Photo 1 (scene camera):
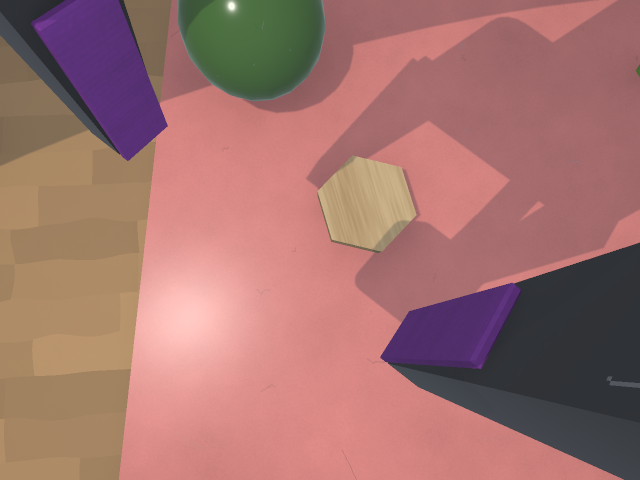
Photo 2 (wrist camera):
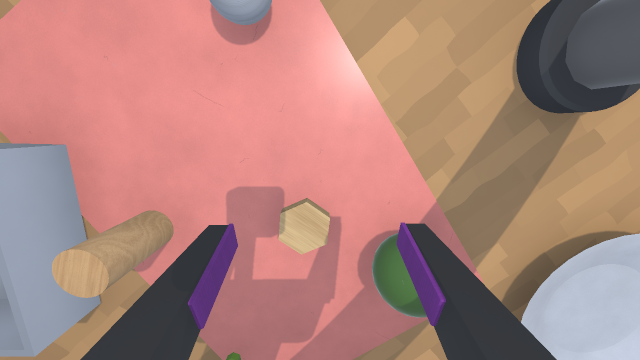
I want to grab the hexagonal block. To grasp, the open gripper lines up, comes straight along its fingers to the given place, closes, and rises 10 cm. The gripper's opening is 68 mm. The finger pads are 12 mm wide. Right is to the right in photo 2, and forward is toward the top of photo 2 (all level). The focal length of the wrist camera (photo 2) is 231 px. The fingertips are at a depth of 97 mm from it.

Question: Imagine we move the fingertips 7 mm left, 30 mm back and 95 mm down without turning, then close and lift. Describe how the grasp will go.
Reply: It's held firmly, and lifts cleanly.
